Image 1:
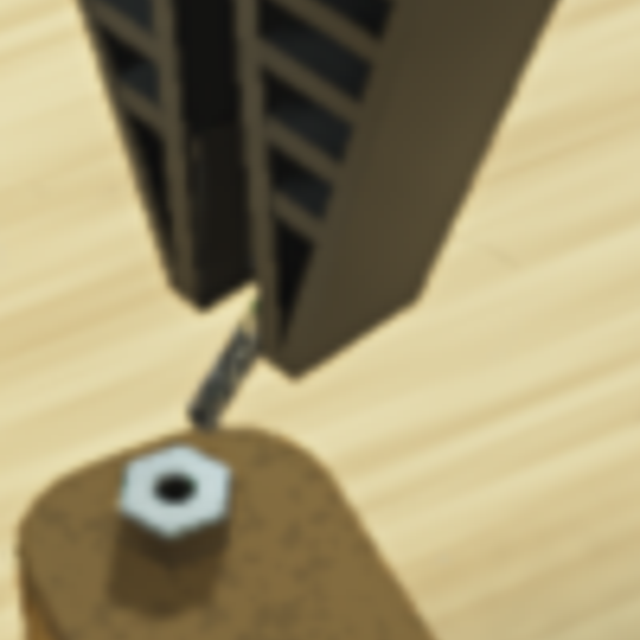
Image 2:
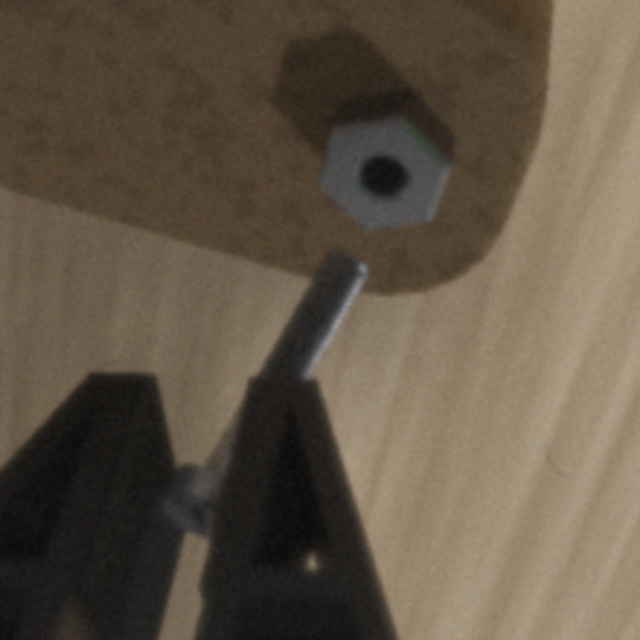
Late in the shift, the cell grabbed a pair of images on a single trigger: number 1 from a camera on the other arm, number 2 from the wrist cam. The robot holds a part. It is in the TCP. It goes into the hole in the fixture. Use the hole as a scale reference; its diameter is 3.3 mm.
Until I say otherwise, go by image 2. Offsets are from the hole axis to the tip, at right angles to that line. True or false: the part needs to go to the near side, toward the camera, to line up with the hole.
True
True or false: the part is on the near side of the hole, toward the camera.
False
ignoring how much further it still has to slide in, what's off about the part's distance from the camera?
it's too far
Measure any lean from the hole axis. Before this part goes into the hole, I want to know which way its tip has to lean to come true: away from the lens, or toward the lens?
Away from the lens
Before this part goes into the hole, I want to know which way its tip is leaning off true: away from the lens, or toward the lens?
Toward the lens
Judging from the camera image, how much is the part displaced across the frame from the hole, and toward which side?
1.2 mm toward the left
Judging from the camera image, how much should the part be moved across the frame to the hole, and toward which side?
1.2 mm toward the right
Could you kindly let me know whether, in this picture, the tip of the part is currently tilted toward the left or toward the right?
The tip is tilted toward the right.
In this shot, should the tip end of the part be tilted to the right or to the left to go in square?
It should be tilted to the left.
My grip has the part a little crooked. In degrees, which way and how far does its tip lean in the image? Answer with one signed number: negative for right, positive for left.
-16°
